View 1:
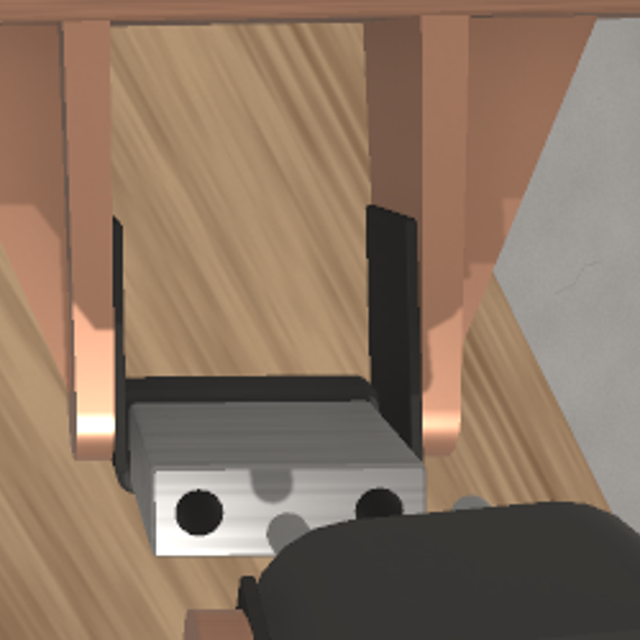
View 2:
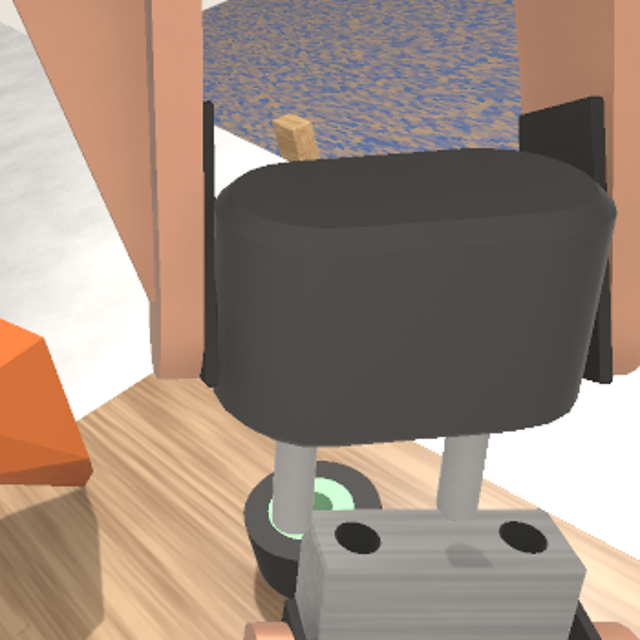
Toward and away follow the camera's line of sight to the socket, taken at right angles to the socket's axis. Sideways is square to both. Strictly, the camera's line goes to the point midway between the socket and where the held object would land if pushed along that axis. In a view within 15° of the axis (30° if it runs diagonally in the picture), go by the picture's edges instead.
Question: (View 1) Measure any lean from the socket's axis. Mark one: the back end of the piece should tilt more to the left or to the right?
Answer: left

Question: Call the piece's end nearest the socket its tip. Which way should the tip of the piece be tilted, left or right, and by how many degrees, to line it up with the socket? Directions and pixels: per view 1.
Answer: Right, 2.3 degrees

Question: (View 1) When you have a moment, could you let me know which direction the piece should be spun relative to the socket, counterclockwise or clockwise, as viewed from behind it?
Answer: Clockwise

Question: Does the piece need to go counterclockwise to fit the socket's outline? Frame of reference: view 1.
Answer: No

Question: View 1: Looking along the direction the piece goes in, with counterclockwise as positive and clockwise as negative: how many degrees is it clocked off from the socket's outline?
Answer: 4.0°

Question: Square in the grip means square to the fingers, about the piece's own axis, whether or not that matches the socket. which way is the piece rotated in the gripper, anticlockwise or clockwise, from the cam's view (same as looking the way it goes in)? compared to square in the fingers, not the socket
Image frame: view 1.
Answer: anticlockwise

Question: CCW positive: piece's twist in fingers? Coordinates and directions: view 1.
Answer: +4.0°

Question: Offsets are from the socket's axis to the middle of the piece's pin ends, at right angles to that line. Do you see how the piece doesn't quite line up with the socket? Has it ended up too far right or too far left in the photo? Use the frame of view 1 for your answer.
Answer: It's ended up too far right.

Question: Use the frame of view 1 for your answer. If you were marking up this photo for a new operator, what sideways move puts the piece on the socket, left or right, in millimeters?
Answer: Left, 8 mm
